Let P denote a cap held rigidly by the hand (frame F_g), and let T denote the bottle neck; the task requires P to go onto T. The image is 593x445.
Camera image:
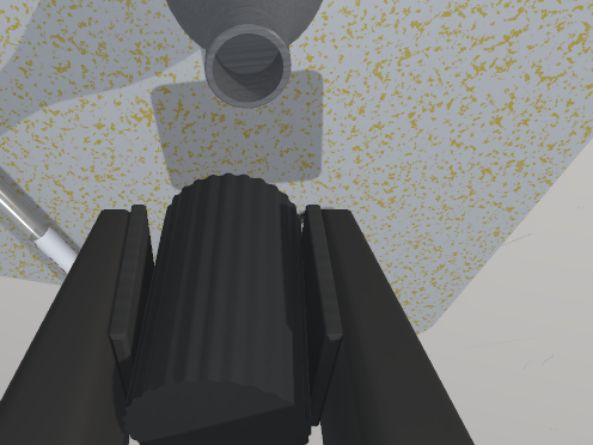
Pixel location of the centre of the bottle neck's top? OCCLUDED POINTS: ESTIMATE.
x=247, y=69
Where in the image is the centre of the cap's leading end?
x=232, y=229
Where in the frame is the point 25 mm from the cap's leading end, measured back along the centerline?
x=219, y=401
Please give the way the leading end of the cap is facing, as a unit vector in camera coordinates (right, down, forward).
[0.06, -0.74, 0.67]
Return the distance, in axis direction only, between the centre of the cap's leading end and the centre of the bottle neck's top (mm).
24 mm
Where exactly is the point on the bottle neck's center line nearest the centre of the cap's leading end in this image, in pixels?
x=250, y=167
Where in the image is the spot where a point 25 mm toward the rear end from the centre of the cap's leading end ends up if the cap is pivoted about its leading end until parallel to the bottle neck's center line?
x=231, y=401
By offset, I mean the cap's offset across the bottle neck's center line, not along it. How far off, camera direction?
10 mm too far from the camera.
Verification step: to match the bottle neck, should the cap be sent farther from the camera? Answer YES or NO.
NO
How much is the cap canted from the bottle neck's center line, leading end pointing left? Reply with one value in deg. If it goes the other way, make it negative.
-2.8
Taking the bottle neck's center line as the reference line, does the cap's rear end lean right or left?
Left
